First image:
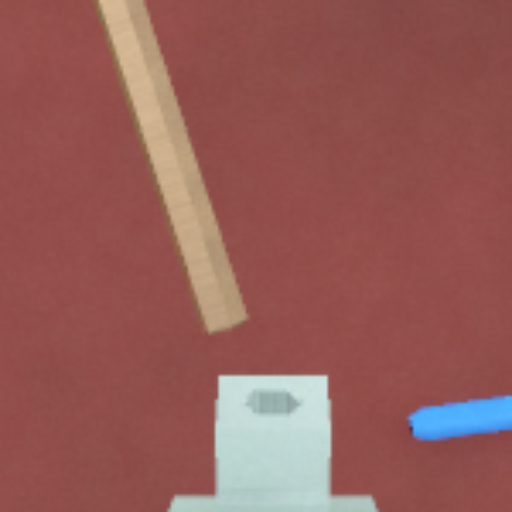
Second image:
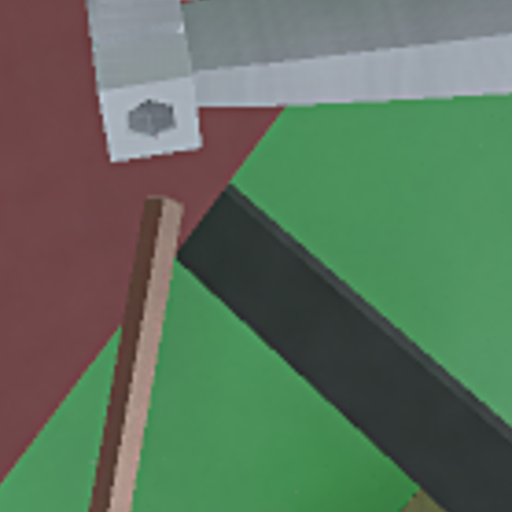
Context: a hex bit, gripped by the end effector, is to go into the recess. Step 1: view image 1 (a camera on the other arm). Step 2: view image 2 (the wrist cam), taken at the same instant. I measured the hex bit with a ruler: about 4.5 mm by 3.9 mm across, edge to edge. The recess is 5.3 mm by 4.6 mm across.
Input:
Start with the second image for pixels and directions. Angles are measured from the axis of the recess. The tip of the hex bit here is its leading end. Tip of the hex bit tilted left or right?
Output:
Right
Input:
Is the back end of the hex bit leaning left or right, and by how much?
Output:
Left, 17.7°
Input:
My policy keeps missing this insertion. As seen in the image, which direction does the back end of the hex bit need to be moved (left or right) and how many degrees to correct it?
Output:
Right, 17.7 degrees
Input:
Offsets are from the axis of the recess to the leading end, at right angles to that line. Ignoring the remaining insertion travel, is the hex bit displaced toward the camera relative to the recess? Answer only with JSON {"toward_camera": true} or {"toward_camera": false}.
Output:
{"toward_camera": false}
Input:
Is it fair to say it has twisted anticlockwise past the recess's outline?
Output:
No
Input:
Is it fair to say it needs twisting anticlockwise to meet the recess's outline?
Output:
Yes
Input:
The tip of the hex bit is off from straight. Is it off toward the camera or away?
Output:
toward
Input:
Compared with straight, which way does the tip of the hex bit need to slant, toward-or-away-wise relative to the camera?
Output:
Away from the camera
